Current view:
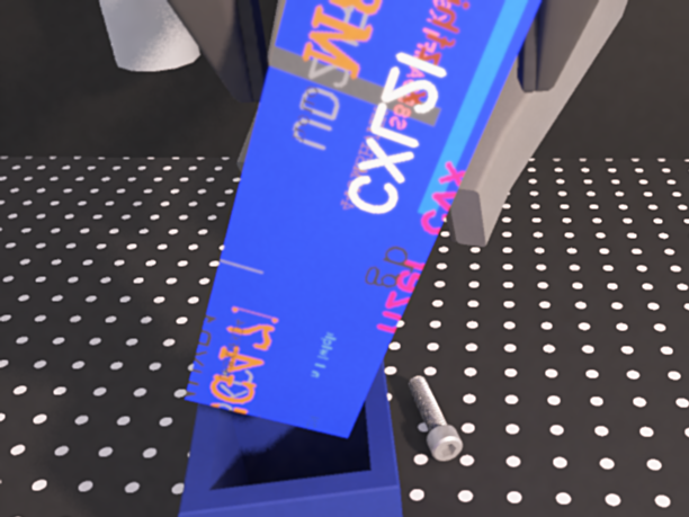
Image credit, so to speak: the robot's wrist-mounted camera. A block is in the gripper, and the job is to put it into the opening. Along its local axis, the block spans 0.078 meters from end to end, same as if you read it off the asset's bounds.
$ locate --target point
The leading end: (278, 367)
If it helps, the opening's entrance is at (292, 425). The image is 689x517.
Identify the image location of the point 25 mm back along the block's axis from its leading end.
(316, 256)
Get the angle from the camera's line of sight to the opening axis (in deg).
47.8
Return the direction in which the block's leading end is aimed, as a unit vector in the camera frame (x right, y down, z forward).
[-0.38, 0.75, 0.54]
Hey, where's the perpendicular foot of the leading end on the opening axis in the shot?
(282, 375)
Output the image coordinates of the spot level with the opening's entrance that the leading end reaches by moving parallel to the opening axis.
(288, 416)
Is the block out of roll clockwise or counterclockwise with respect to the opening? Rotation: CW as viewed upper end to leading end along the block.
clockwise
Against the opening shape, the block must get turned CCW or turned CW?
CCW
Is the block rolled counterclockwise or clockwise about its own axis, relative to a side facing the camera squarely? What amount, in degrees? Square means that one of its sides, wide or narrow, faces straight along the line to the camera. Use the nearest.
4.9 deg counterclockwise
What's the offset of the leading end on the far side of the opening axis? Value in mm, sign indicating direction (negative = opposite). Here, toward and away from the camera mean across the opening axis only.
2.6
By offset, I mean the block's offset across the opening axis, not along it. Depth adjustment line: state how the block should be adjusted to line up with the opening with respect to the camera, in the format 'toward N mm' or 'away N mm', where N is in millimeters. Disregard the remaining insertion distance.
toward 2.6 mm
